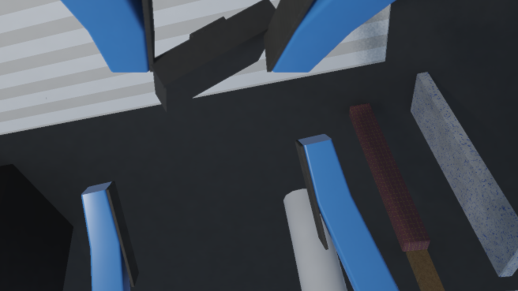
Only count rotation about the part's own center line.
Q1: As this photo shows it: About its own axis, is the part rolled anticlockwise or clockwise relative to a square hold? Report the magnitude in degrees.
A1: Anticlockwise, 30.1°

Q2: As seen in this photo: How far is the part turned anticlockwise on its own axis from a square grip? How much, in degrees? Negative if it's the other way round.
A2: +30.1
